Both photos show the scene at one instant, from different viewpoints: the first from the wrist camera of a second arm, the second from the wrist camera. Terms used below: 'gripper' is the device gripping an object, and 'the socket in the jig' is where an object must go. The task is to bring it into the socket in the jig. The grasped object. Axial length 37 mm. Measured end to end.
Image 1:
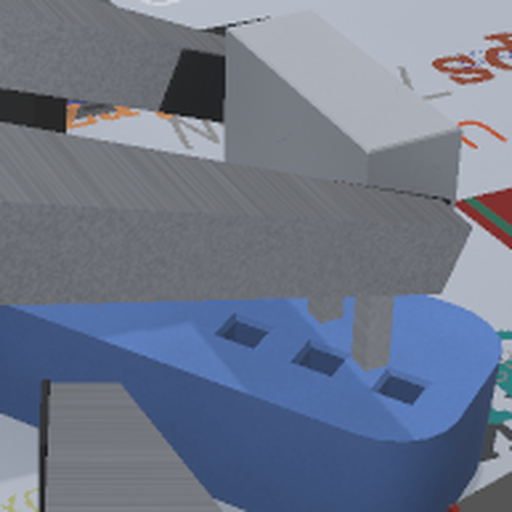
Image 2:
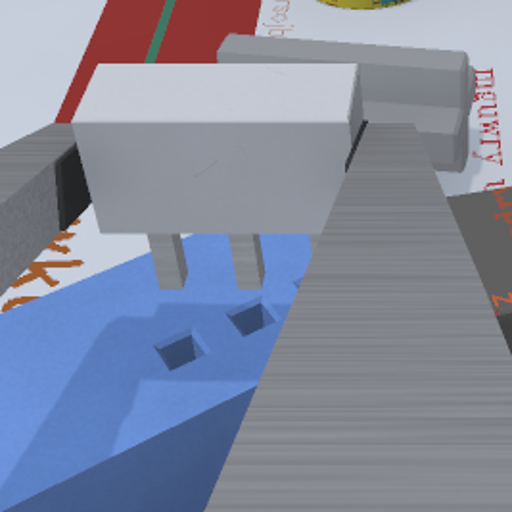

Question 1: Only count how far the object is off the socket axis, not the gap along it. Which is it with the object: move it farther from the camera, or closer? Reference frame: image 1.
Move it farther from the camera, 1 mm.

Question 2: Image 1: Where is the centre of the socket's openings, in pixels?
(321, 358)

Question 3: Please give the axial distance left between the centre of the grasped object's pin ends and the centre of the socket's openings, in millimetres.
8

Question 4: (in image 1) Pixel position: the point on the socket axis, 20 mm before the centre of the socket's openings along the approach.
(338, 237)

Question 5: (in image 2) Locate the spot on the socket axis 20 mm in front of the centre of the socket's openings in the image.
(240, 216)

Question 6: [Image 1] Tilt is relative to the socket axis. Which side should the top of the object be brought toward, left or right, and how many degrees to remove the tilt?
Right, 4°

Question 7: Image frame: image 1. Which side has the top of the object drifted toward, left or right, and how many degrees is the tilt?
Left, 4°

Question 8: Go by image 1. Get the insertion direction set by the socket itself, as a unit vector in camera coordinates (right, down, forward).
[-0.04, 0.85, 0.52]

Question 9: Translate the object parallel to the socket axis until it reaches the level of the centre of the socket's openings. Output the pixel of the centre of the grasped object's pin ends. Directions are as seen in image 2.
(256, 320)

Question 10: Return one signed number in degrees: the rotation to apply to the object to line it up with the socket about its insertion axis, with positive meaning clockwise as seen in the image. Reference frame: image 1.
-37

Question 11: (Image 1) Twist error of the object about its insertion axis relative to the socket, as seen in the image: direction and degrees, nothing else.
clockwise 37°

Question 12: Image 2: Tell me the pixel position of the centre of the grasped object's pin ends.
(251, 280)

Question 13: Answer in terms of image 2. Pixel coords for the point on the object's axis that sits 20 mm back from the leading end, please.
(235, 183)

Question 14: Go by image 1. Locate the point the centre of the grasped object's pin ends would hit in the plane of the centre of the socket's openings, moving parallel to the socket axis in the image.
(318, 362)

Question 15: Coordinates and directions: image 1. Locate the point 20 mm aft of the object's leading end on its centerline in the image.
(331, 189)

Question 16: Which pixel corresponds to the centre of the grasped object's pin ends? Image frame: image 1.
(324, 313)

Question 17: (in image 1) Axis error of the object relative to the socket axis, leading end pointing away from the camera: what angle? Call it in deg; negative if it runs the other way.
2

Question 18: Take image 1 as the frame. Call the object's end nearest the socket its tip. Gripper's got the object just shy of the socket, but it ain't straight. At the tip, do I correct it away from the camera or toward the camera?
Toward

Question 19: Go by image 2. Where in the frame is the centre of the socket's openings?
(253, 315)

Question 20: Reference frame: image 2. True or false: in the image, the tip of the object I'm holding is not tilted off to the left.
True

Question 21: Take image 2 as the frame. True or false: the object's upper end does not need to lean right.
false
